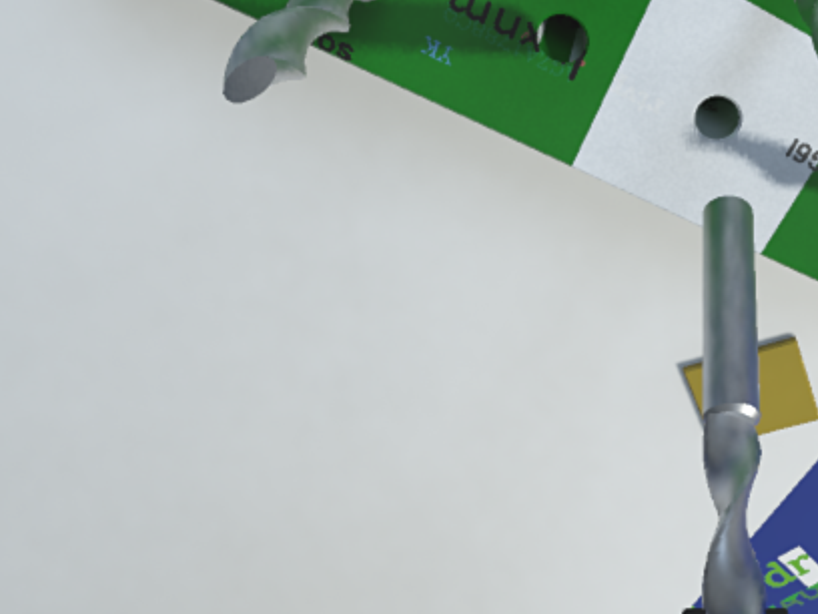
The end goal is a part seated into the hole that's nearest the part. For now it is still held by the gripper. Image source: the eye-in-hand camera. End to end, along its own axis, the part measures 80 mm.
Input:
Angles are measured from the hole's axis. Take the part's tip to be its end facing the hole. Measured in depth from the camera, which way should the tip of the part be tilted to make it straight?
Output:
Away from the camera

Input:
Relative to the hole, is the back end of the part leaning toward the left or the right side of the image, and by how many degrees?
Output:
Toward the left side, 4.5 degrees
